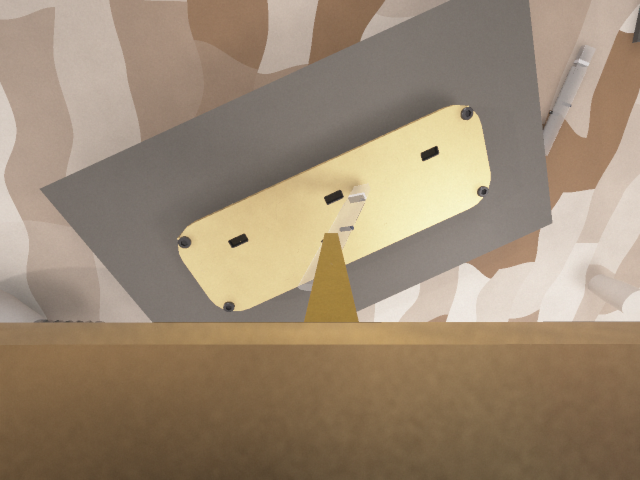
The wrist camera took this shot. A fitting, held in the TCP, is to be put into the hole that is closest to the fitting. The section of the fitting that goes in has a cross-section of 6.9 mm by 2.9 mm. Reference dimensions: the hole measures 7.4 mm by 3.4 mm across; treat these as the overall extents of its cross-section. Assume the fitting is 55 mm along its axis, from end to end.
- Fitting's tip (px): (362, 187)
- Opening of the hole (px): (333, 197)
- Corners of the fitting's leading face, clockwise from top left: (353, 186), (368, 183), (371, 189), (356, 192)
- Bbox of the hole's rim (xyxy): [324, 190, 343, 204]
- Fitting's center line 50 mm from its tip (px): (316, 276)
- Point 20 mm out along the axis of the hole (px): (343, 210)
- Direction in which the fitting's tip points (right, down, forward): [0.36, -0.66, 0.66]
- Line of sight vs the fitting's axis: 37°
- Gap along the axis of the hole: 2.2 mm
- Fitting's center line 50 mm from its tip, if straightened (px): (410, 226)
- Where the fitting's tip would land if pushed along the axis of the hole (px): (361, 186)

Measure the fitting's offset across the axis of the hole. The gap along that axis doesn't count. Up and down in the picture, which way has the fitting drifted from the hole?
Up

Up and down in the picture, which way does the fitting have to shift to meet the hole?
Down

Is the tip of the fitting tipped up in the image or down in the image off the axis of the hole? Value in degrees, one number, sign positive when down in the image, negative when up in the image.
-22

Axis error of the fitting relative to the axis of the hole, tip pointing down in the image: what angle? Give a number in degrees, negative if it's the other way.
-22

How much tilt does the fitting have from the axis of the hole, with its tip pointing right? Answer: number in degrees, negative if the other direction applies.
29

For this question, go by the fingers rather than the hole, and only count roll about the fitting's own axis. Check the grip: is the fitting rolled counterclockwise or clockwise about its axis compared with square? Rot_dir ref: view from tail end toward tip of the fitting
Counterclockwise
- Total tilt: 38°
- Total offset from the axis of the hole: 12.4 mm
